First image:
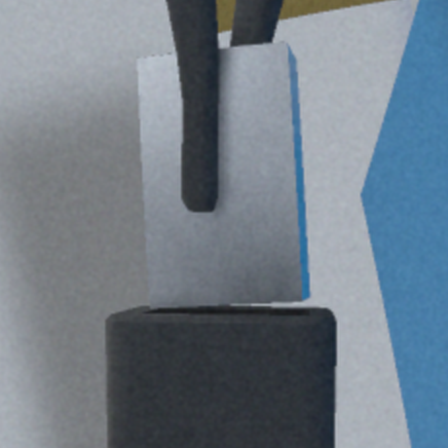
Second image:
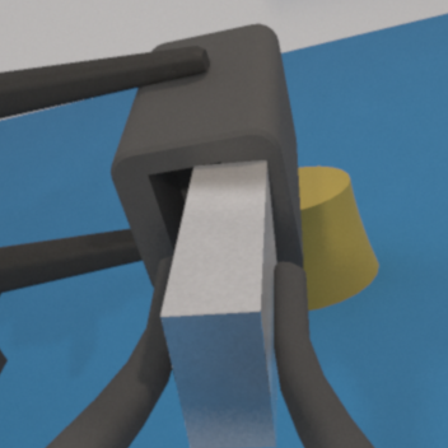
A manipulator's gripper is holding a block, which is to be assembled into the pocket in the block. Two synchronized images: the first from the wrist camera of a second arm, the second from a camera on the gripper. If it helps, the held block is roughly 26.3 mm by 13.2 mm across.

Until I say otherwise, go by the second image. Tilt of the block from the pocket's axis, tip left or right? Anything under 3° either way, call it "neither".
neither

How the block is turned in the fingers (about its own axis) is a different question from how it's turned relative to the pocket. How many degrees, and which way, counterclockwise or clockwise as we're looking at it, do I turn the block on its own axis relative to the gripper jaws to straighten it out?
10 degrees clockwise

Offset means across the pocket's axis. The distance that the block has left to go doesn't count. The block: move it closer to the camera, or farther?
Farther

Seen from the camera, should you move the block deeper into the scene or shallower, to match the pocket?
Deeper

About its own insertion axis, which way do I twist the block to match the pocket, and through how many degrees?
Counterclockwise, through 6 degrees.

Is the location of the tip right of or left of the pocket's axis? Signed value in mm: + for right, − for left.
+7
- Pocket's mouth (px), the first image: (228, 311)
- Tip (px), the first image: (232, 303)
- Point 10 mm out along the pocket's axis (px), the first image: (228, 251)
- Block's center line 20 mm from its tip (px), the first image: (226, 189)
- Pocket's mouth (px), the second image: (202, 228)
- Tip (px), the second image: (238, 225)
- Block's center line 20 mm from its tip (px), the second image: (232, 286)
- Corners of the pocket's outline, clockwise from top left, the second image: (147, 174), (221, 161), (251, 276), (185, 285)
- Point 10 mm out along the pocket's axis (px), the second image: (197, 259)
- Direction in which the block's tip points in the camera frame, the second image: [0.07, -0.59, 0.80]
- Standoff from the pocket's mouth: 1 mm
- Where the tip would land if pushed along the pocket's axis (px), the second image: (238, 222)
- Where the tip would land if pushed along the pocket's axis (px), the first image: (232, 309)
